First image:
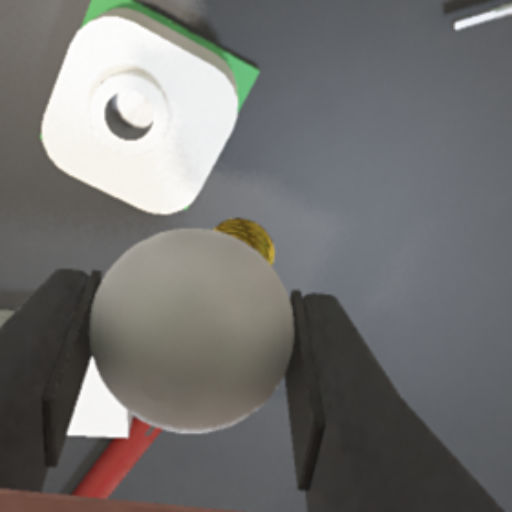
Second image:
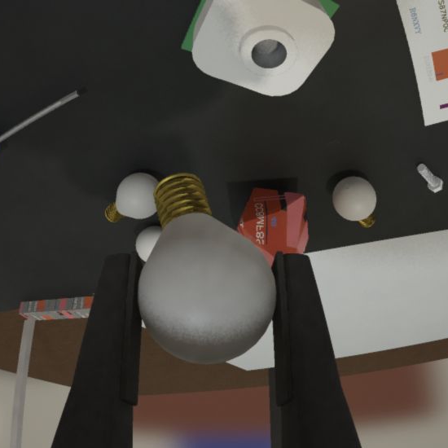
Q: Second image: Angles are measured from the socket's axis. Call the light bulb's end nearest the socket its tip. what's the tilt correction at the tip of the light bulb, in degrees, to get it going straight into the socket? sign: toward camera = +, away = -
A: -2°
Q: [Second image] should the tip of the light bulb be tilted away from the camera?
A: yes
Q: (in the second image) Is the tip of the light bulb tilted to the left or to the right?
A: The tip is tilted to the left.
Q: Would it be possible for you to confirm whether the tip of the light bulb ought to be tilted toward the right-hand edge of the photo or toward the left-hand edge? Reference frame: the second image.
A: It ought to be tilted toward the right-hand edge.
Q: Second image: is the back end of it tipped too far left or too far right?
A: right
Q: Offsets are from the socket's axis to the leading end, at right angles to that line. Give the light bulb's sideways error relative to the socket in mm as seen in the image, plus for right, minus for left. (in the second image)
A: -28 mm
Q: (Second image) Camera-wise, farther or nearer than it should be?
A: Nearer
